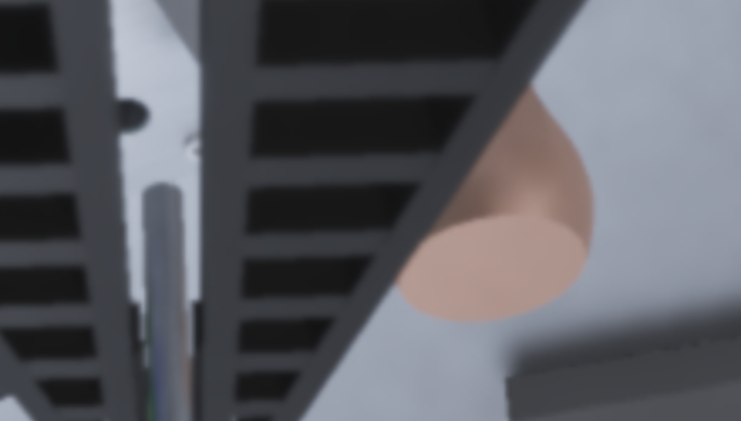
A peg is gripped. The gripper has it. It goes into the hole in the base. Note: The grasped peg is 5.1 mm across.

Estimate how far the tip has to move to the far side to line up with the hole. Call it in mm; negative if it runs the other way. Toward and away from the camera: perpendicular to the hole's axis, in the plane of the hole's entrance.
+2.5
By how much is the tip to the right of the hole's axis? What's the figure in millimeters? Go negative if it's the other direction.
+4.5
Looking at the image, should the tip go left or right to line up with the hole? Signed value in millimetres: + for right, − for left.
-4.5
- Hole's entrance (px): (123, 116)
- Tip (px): (162, 195)
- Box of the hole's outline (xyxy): [98, 99, 148, 132]
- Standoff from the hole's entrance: 13.2 mm
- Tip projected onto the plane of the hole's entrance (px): (159, 101)
